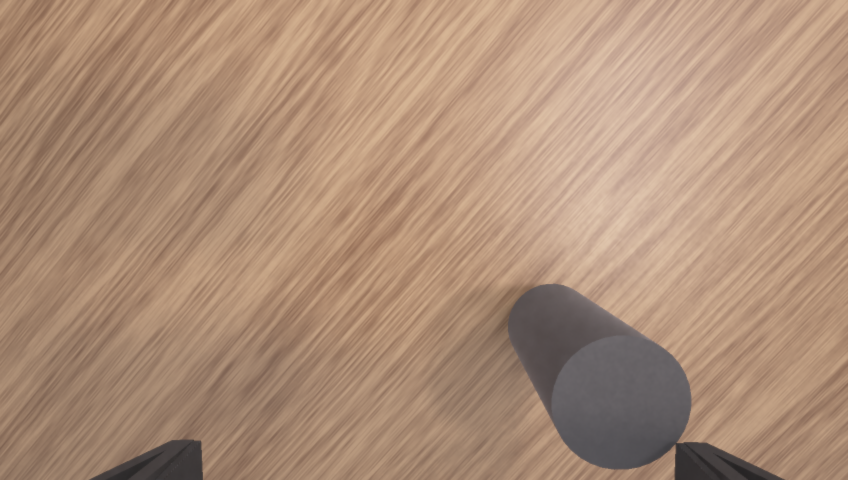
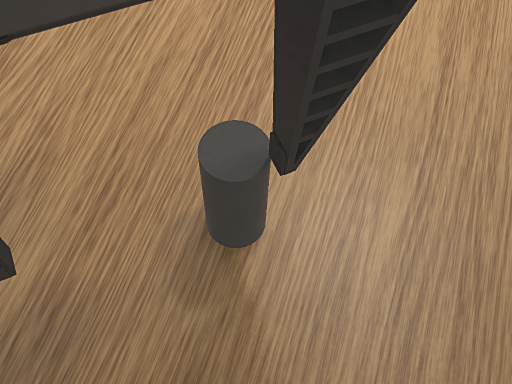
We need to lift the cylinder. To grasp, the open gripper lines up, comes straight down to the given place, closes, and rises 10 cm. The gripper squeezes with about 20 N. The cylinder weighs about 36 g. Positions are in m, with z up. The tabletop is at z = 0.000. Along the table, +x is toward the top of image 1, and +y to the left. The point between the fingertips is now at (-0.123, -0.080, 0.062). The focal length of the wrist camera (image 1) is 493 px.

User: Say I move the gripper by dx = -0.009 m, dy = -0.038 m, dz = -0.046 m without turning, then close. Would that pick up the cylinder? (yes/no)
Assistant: no
